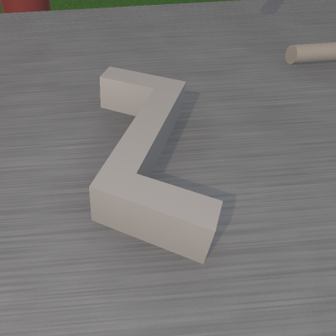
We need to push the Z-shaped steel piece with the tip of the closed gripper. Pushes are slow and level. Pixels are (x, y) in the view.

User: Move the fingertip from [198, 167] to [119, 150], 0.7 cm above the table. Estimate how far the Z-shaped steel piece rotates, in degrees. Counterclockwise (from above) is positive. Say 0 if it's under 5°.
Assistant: -12
